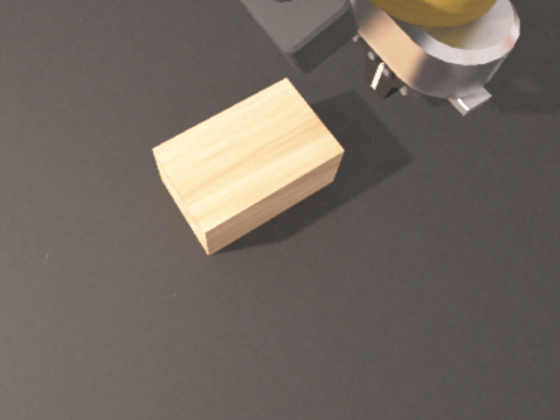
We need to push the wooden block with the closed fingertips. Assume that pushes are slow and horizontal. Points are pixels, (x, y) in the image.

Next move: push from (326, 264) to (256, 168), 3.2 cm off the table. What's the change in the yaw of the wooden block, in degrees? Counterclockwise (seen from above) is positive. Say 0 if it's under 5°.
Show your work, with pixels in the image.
In the image, it goes mostly up.
The center of mass is at (248, 166). Projected to the push's height, it's at (248, 157).
The push's line passes through the center of mass.
Pushing up, through the center of mass, slides it with almost no turn.
Answer: 0
